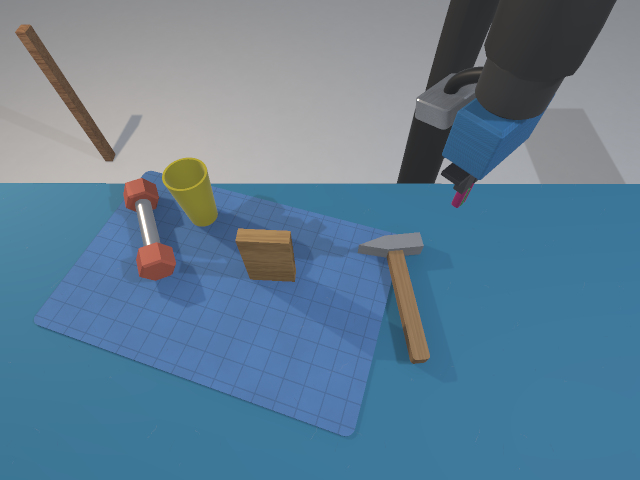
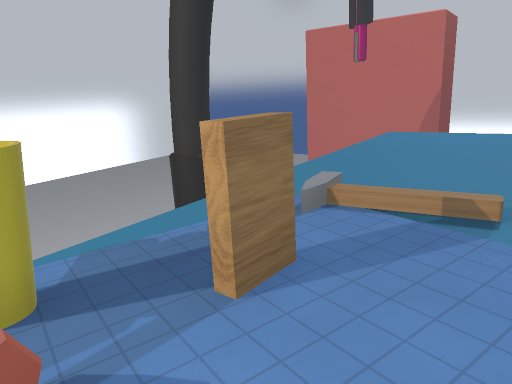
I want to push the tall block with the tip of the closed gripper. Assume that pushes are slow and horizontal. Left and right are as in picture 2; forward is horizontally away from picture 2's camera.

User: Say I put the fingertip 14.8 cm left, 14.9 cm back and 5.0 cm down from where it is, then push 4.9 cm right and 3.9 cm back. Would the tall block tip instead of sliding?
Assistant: Yes
